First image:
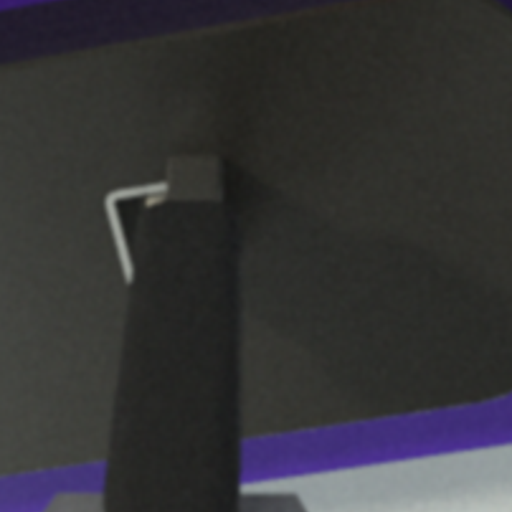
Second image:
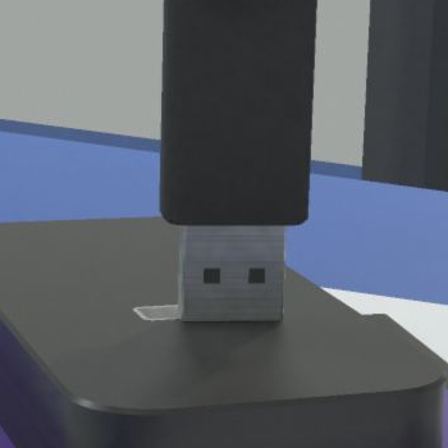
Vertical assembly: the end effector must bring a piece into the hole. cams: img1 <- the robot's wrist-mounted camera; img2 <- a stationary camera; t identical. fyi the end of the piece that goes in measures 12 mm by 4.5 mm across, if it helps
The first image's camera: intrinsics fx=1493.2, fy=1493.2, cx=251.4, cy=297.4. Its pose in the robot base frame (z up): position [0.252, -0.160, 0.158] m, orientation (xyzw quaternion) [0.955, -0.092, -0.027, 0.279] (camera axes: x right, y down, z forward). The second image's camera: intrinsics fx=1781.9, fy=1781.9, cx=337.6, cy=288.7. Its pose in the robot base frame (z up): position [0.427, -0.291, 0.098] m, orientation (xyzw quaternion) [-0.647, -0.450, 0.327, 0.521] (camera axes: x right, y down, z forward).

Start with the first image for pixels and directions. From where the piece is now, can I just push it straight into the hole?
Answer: Not yet. Roll the piece 11.0° counterclockwise, as seen from its back end. Shift the piece 3.3 mm left and 4.4 mm to the far side. Then slide it straight in.
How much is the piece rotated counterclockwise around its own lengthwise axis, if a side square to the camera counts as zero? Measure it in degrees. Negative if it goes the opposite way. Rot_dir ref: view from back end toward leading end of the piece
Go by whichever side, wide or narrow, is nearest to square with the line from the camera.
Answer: 4.3
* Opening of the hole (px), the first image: (155,254)
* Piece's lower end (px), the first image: (196,216)
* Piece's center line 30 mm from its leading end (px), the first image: (183,423)
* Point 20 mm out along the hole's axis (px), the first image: (141,385)
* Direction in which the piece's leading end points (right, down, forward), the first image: [0.00, -0.54, 0.84]
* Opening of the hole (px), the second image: (192,311)
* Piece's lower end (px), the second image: (230,317)
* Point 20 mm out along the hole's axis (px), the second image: (197,146)
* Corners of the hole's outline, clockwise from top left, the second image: (136,308), (235,303), (248,313), (148,319)
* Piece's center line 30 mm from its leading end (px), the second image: (238,64)
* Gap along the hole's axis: 0.2 mm
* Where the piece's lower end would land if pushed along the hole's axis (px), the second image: (230,319)
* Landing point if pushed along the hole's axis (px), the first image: (196,215)
